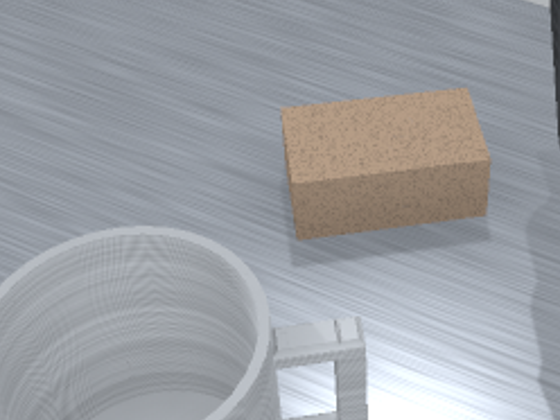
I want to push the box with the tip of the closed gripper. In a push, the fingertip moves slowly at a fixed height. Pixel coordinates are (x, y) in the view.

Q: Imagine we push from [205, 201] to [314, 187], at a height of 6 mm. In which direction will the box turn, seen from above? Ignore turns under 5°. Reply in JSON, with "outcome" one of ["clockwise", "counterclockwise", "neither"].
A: {"outcome": "neither"}
